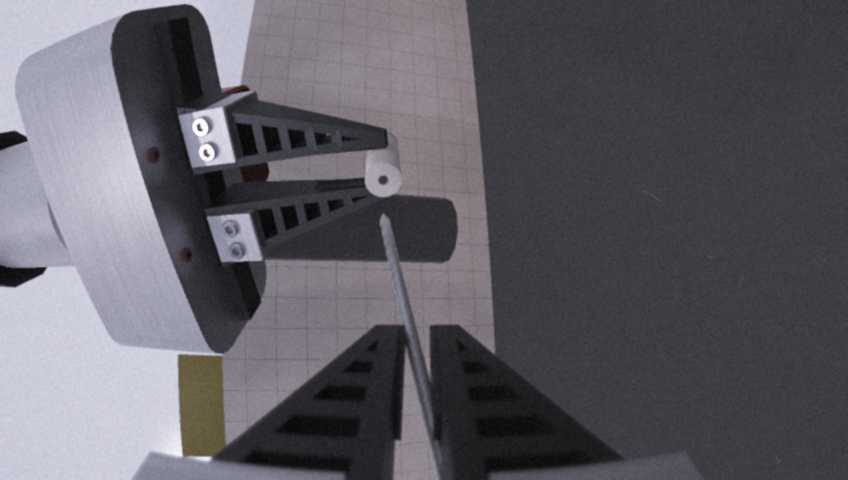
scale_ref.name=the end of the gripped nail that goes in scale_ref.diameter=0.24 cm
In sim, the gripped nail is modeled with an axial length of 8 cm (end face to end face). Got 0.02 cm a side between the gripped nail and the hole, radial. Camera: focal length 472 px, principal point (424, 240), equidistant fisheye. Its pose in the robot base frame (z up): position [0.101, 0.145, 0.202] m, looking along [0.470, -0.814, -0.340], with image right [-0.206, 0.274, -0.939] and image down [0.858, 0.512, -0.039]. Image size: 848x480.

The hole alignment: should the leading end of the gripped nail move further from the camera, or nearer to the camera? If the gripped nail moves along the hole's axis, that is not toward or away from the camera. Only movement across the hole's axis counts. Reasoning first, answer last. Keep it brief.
Leading end at (383, 214), hole at (383, 180)
Gap along the axis ≈ 13.7 mm
Pushed straight in, it lands at (382, 192)
Its miss has a component of 12.3 px further from the camera
Scale that way ≈ 3.35 px/mm
Offset = 12.3 / 3.35 = 3.7 mm
=> Nearer

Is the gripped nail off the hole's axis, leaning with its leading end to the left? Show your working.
Leading end at (383, 214)
50 mm back along its center line: (414, 351)
If it were straight, that would be at (386, 354)
The difference has a component of 28.8 px to the right
At about 6.21 px/mm, that's 28.8 / 6.21 = 4.6 mm
Its rear end leans asin(4.6 / 50) = 5° that way, so its leading end points to the left
=> Yes

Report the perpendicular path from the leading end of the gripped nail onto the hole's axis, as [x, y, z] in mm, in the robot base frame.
[-3.6, -0.1, 0.5]

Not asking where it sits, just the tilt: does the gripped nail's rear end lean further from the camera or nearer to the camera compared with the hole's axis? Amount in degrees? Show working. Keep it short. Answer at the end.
Leading end at (383, 214)
50 mm back along its center line: (414, 351)
If it were straight, that would be at (386, 354)
The difference has a component of 1.1 px nearer to the camera
At about 4.48 px/mm, that's 1.1 / 4.48 = 0.2 mm
Its rear end leans asin(0.2 / 50) = 0° that way
=> 0°

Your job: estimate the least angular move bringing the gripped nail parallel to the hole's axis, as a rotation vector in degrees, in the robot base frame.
[5, 0, -1]

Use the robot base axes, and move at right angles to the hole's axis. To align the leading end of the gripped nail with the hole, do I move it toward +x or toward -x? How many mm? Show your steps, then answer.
Move to the right ≈ 0.1 mm, along [-0.18, 0.19, -0.96]
Move further from the camera ≈ -3.7 mm, along [0.98, 0.04, -0.18]
x: 0.1 × -0.18 + -3.7 × 0.98 = -3.6 mm
=> -x, 3.6 mm
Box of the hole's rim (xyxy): [378, 175, 388, 184]
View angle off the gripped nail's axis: 27°
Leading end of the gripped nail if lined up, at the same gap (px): (383, 201)
